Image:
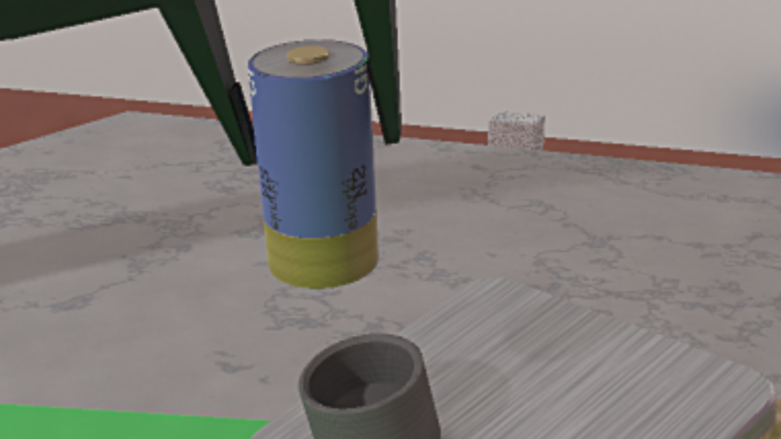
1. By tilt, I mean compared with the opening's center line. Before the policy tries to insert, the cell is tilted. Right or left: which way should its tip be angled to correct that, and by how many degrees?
Right, 10 degrees

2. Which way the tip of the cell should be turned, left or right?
It should be turned to the right.

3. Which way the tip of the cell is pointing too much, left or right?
It points too much to the left.

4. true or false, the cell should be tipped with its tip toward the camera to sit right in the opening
true

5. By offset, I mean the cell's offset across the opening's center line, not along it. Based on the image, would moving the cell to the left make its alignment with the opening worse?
Yes

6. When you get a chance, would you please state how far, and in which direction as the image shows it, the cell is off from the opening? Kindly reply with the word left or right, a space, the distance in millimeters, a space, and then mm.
left 1 mm

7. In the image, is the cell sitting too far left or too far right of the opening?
Left
